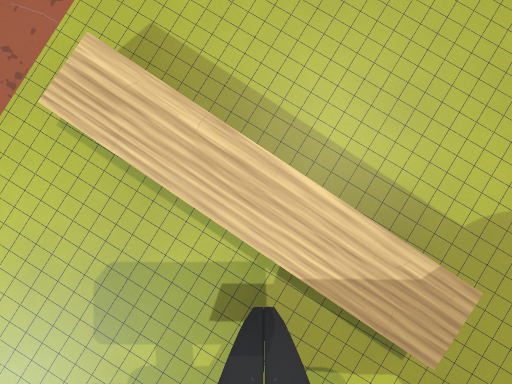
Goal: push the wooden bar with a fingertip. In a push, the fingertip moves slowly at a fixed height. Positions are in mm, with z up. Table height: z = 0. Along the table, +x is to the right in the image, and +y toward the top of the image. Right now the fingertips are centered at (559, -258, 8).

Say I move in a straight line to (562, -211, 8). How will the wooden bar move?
It slides, and turns counterclockwise by about 10° (seen from above).
